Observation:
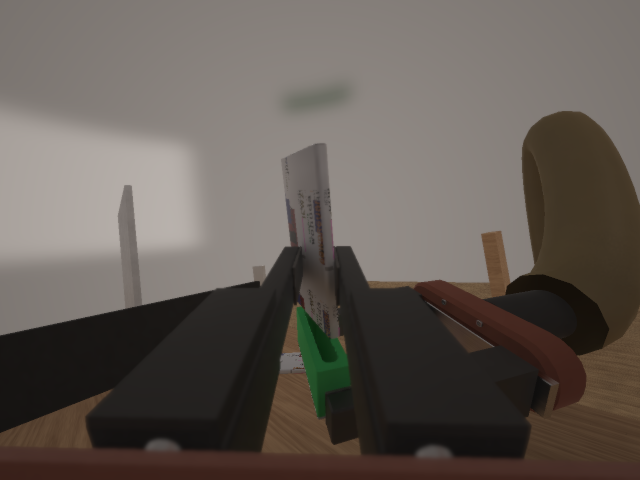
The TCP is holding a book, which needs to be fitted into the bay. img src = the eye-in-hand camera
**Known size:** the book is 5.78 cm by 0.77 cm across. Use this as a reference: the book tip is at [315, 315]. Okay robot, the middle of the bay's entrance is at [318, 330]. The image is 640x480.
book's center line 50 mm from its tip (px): [309, 250]
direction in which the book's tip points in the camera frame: [0.09, 0.97, 0.23]
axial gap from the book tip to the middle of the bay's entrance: 6.6 mm
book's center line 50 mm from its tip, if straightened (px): [314, 249]
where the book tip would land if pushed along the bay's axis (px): [315, 323]

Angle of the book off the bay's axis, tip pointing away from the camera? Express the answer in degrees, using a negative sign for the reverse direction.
+1.1

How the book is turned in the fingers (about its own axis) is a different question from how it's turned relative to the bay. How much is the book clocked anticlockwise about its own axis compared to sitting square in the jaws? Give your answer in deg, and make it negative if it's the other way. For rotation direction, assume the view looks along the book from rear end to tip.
+28.1

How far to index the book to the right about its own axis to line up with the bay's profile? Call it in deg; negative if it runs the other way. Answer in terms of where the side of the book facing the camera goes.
-12.4

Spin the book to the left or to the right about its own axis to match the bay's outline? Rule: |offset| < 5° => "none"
left

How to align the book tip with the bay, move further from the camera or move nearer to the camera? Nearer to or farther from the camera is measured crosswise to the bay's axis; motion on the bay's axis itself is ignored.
nearer

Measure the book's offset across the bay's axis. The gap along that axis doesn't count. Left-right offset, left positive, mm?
1.9 mm

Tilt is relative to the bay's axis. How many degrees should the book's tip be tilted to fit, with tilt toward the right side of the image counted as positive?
-3.8°

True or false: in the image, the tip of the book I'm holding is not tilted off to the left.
True
